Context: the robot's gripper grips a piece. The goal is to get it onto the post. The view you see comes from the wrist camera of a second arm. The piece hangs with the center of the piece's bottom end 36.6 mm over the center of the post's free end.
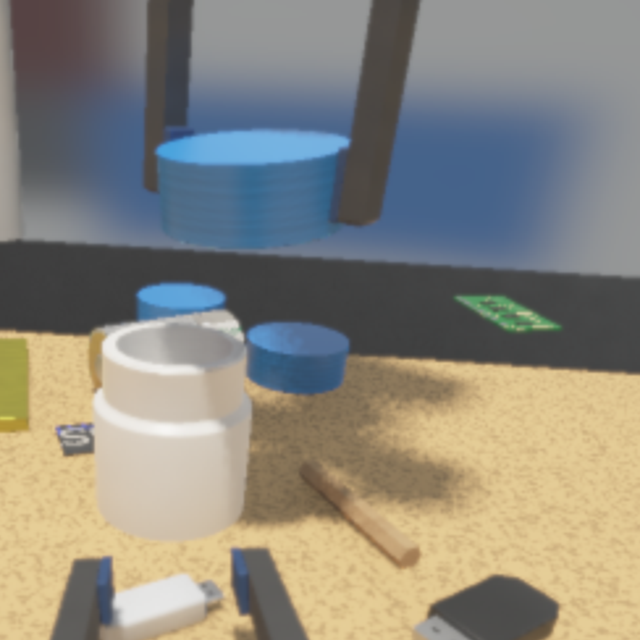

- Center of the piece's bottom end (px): (252, 223)
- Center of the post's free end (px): (174, 344)
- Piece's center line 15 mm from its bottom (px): (252, 160)
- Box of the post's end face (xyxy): [104, 323, 243, 370]
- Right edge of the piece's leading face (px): (343, 219)
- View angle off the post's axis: 71°
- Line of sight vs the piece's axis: 76°
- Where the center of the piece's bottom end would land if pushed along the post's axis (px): (241, 357)
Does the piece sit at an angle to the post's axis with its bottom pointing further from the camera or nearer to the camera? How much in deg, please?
Further, 4°
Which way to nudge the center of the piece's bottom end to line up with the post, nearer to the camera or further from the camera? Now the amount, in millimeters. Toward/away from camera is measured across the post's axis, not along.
Unclear from this view: somewhere between 2.0 mm further and 13.0 mm further. I'd look again from closer, or from another side.
